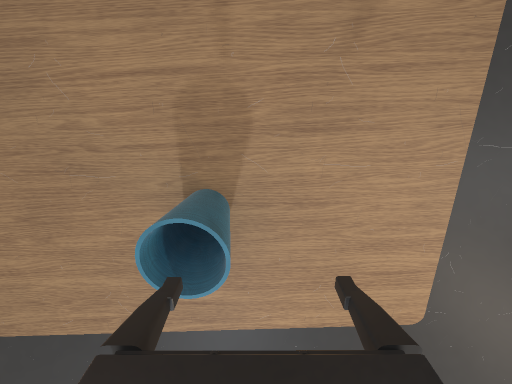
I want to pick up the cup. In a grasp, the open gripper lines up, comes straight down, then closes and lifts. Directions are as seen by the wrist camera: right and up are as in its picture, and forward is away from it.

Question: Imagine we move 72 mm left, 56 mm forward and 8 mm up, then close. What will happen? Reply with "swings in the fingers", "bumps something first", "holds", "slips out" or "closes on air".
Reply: bumps something first
